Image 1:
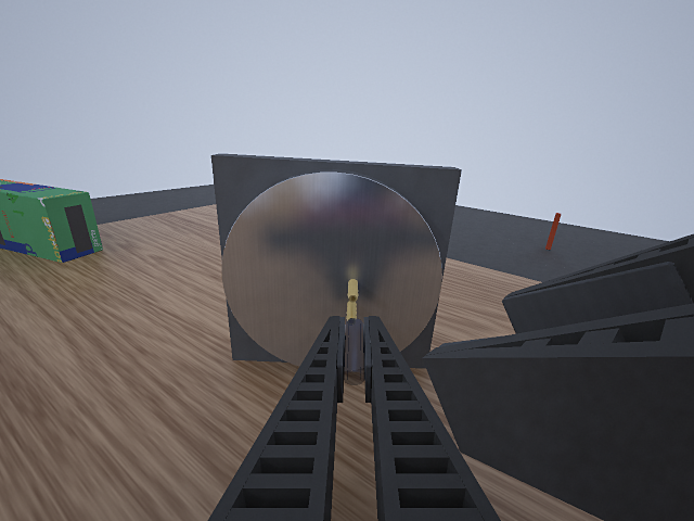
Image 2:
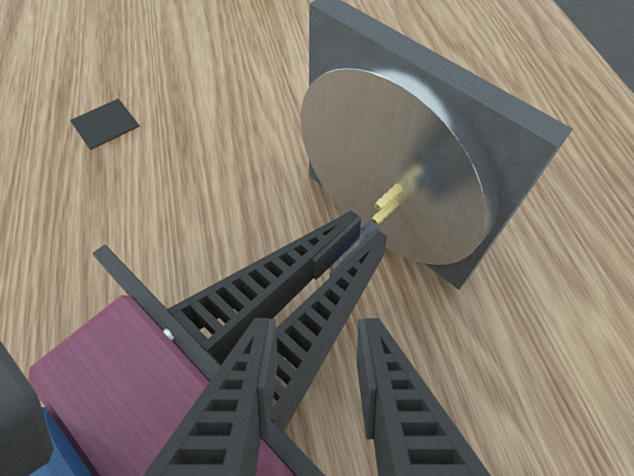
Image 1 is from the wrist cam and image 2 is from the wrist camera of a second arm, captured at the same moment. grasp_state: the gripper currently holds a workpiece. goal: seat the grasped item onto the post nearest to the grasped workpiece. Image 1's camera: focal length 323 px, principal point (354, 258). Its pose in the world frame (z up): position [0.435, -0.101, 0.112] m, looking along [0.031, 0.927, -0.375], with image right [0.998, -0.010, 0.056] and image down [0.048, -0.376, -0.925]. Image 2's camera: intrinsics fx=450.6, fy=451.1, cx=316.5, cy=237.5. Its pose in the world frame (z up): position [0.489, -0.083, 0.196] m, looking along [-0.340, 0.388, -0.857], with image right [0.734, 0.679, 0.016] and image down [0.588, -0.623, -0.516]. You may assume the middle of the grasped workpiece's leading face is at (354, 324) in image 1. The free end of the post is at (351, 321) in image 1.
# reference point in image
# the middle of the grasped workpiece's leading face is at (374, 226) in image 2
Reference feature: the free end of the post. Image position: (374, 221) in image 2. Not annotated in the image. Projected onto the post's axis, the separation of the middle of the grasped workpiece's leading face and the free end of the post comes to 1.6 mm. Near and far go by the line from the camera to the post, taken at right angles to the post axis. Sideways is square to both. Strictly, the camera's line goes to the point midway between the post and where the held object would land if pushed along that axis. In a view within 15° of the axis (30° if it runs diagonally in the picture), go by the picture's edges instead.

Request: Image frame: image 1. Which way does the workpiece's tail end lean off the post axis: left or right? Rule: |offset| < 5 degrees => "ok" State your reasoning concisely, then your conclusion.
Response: Leading end at (354, 324)
20 mm back along its center line: (354, 365)
If it were straight, that would be at (354, 357)
The difference has a component of 0.6 px left
At about 2.92 px/mm, that's 0.6 / 2.92 = 0.2 mm
Its tail end leans asin(0.2 / 20) = 1° that way, so its leading end points right
Final answer: ok
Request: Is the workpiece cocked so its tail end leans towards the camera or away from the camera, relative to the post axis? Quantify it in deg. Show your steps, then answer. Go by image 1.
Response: If it were straight, the workpiece would be seen about 34° from end-on
It's seen about 45° from end-on
Its tail end leans 45 - 34 = 11° away from the camera, so its leading end points towards the camera
Final answer: away, 11 degrees
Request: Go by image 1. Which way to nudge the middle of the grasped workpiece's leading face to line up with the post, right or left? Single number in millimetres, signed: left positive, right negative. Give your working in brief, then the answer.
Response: Leading end at (354, 324), post at (351, 321)
Gap along the axis ≈ 1.6 mm
Pushed straight on, it lands at (354, 322)
Its miss has a component of 3.1 px right
Scale that way ≈ 2.49 px/mm
Offset = 3.1 / 2.49 = 1.2 mm
Final answer: 1.2
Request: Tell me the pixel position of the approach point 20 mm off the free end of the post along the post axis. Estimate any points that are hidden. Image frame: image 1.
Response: (351, 353)
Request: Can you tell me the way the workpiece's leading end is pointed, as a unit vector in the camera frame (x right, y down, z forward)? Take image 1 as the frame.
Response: [0.01, -0.55, 0.84]
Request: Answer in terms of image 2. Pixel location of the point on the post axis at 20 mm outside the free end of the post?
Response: (342, 252)
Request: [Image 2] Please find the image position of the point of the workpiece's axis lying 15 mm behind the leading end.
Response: (350, 252)
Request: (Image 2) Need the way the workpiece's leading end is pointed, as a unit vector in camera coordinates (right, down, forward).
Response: [0.68, -0.71, 0.21]
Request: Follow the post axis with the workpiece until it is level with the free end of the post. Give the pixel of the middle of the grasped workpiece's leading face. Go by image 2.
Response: (376, 223)
